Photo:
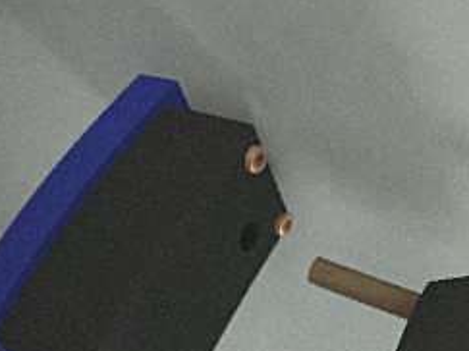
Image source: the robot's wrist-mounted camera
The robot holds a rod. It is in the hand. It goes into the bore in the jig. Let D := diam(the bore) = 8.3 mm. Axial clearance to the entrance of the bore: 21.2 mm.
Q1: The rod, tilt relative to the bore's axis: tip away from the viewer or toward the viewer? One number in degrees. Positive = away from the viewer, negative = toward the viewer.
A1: -1.9
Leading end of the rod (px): (315,270)
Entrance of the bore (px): (250,236)
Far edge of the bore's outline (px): (257,239)
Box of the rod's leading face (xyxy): [307, 256, 321, 283]
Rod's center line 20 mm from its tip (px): (391,298)
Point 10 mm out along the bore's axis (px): (281,248)
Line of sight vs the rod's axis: 67.2 deg
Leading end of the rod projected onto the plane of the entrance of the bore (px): (245,244)
